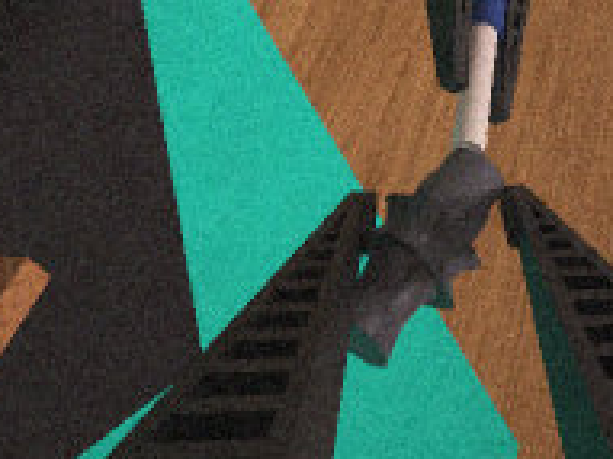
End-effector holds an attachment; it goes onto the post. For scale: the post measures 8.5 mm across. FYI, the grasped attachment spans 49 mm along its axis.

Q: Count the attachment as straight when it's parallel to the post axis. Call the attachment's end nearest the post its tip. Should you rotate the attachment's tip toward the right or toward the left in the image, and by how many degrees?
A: Toward the left, 26°
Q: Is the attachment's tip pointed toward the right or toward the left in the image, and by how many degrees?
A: Toward the right, 26°
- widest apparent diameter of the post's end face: 35 px
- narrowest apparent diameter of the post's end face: 20 px
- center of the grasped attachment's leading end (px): (476, 171)
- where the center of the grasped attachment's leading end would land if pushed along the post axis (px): (478, 155)
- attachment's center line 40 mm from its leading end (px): (379, 303)
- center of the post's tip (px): (467, 151)
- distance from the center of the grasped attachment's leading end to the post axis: 3.1 mm
